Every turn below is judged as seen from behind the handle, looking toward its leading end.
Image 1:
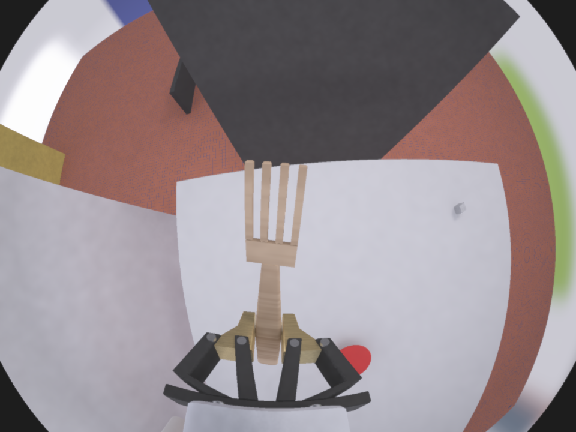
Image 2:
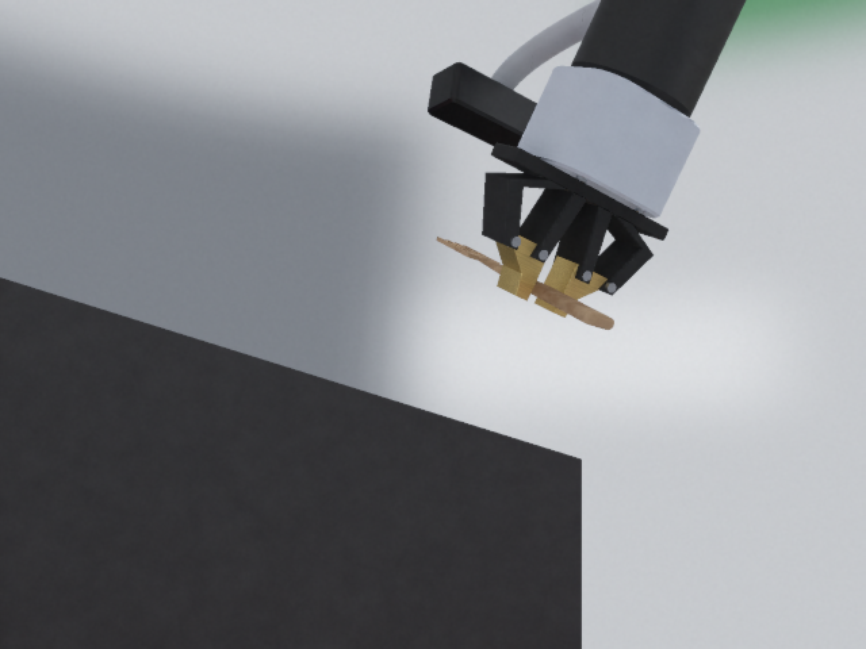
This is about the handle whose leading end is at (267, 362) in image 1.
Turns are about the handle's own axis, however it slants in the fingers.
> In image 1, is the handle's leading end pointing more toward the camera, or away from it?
away
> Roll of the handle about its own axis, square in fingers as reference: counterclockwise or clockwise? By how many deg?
clockwise, 6°
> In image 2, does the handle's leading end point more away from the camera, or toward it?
toward
